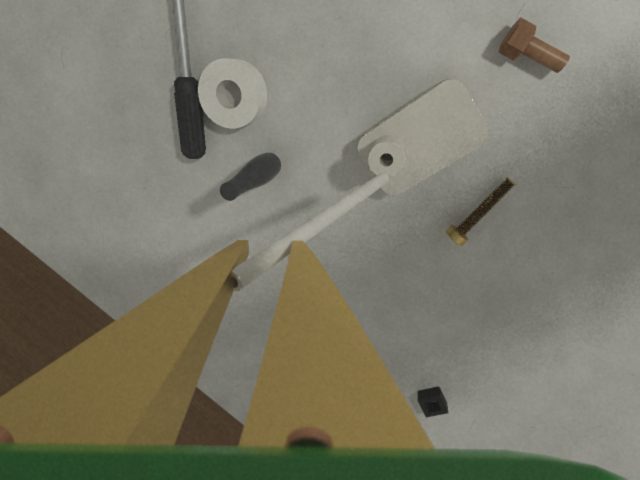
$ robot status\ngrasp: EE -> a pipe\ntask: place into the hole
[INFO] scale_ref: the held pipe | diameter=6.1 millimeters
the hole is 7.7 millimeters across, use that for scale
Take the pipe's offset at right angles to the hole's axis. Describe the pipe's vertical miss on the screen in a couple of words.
Too far down
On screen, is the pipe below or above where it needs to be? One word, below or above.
below
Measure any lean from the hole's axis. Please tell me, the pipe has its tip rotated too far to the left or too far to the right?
Too far to the right.
